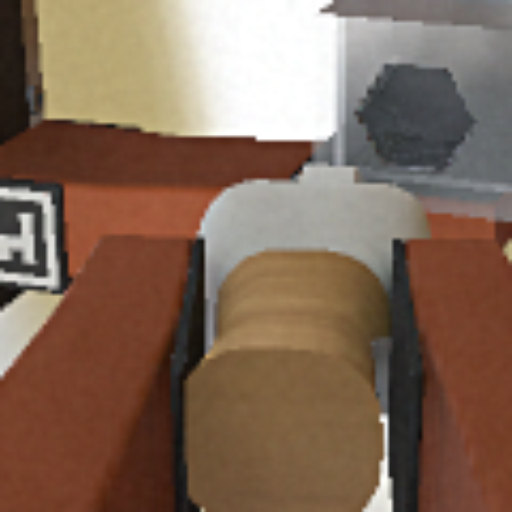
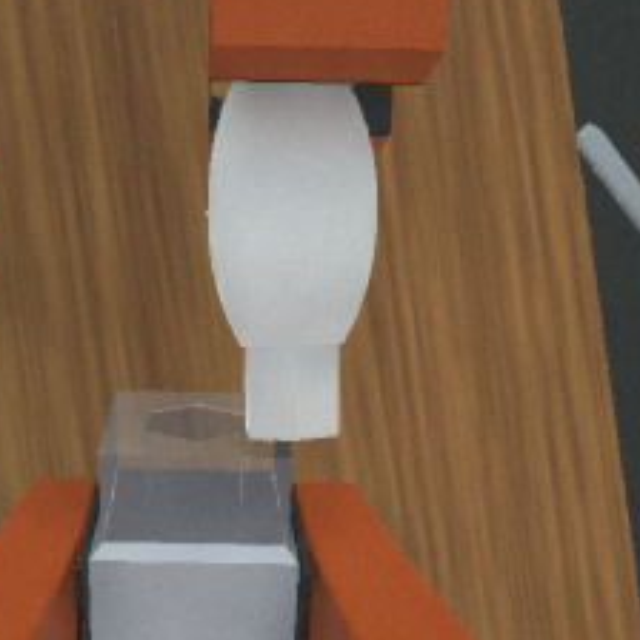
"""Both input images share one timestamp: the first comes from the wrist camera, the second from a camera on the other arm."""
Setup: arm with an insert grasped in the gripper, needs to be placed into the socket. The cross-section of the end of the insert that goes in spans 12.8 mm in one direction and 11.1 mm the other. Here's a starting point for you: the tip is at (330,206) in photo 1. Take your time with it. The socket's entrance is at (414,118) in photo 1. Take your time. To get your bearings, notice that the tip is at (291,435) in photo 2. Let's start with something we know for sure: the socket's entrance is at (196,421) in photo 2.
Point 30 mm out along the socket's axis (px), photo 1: (342,199)
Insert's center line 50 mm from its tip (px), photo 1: (295,362)
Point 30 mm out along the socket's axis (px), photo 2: (200,192)
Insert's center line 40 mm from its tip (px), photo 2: (284,100)
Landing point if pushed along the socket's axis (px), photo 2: (290,449)
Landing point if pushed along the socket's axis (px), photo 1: (334,200)

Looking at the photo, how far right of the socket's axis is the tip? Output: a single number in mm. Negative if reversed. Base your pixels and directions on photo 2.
12.5

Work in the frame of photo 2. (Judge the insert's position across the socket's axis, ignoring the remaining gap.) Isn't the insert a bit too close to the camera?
Yes

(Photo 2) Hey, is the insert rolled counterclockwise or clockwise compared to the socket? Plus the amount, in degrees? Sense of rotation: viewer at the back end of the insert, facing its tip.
0°

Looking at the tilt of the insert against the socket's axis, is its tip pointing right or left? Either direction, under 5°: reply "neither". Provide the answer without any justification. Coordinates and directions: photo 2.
neither

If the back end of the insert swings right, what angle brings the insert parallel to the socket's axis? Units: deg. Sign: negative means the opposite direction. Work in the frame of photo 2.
4

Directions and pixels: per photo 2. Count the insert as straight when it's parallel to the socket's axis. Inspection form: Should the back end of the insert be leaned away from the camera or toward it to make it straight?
The back end should be leaned 14° toward the camera.

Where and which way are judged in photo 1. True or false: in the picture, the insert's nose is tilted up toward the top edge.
False

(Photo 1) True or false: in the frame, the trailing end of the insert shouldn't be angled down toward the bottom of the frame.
False
